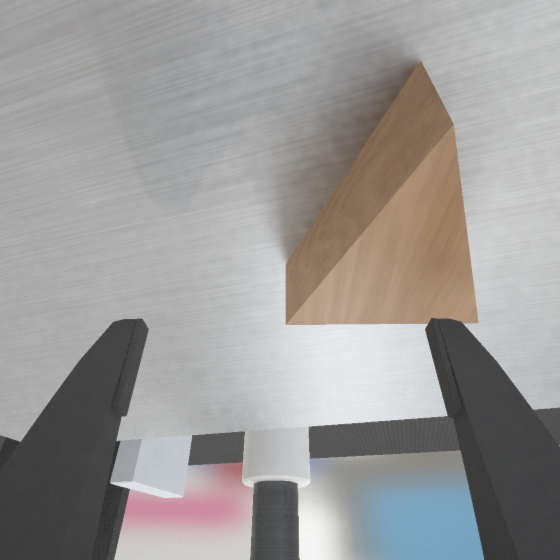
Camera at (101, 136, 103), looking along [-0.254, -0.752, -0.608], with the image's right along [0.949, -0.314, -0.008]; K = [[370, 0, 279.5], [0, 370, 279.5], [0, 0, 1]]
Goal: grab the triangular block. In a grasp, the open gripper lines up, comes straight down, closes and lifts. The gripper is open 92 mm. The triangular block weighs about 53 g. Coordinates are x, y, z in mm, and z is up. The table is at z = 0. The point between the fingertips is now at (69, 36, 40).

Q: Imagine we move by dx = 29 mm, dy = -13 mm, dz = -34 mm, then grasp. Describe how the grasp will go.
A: It's held firmly, and lifts cleanly.
